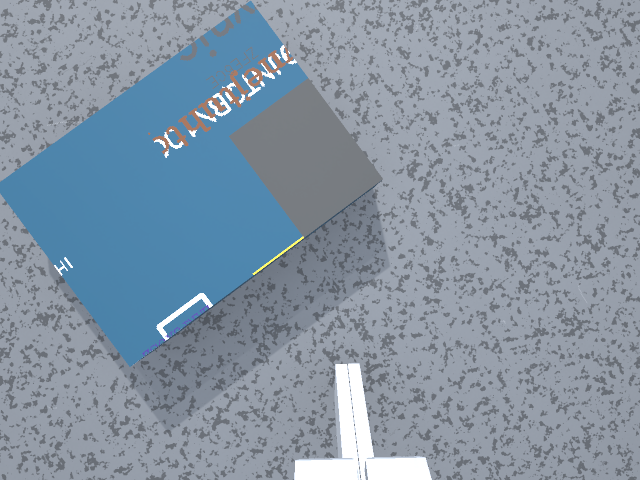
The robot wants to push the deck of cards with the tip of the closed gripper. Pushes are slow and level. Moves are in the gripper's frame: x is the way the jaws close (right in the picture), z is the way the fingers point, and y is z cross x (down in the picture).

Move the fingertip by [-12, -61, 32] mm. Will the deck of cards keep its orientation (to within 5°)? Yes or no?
No

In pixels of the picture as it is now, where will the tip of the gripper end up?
[306, 169]
